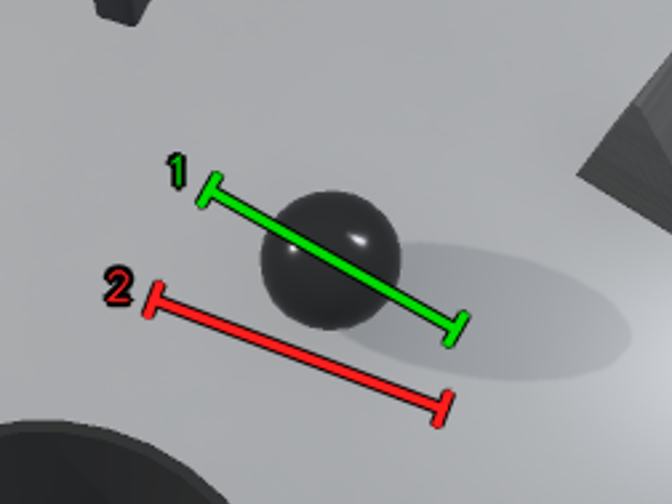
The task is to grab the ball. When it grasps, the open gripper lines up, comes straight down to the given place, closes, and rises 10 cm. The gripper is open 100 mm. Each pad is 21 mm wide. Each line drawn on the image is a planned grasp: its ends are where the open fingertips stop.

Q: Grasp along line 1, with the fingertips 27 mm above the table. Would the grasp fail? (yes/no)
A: no
